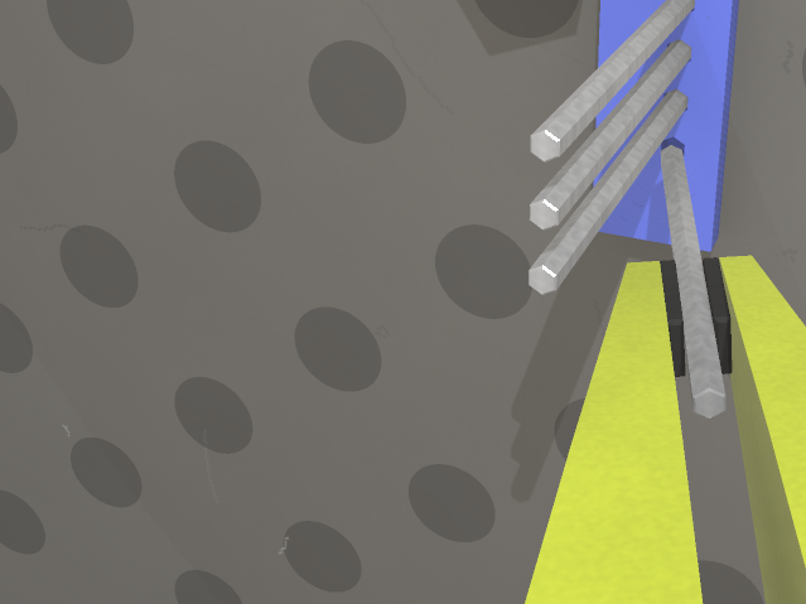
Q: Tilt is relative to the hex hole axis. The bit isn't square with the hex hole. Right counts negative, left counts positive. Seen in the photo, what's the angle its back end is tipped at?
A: -18°

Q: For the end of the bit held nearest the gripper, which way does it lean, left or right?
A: right

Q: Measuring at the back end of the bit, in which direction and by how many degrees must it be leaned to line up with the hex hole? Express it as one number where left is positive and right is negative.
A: +18°

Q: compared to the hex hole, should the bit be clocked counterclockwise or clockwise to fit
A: clockwise

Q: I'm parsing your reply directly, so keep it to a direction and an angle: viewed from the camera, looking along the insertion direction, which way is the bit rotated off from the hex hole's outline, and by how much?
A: counterclockwise 6°

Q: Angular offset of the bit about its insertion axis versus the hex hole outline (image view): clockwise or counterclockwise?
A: counterclockwise

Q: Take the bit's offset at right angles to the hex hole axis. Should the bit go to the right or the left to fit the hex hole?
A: It should go to the left.

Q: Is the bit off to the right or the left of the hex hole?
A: It's off to the right.

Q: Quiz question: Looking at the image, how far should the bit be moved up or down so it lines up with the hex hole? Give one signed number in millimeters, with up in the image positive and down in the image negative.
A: -2.5 mm

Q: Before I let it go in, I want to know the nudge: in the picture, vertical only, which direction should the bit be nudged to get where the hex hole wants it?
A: Down
